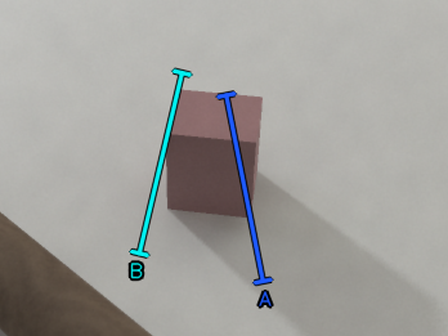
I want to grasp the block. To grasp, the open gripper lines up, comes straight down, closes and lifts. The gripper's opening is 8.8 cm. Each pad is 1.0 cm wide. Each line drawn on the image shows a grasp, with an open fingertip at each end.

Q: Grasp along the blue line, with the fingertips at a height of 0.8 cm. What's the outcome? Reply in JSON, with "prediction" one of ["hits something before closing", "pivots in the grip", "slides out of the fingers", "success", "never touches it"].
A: {"prediction": "success"}
